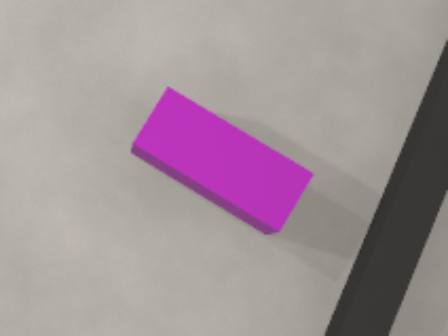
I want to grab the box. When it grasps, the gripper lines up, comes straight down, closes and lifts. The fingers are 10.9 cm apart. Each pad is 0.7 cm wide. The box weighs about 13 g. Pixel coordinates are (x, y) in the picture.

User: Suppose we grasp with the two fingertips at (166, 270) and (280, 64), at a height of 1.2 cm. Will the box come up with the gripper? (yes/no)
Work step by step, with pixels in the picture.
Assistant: Way in: clear.
The fingers overlap it by 1.2 cm from their tips.
Width at the pads: 2.9 cm
Once gripped, the pads press on it head-on.
Weight: about 13 g
Center of mass: (218, 162), 0.3 cm horizontally from the middle of where it's gripped
The pads can hold that.
Answer: yes
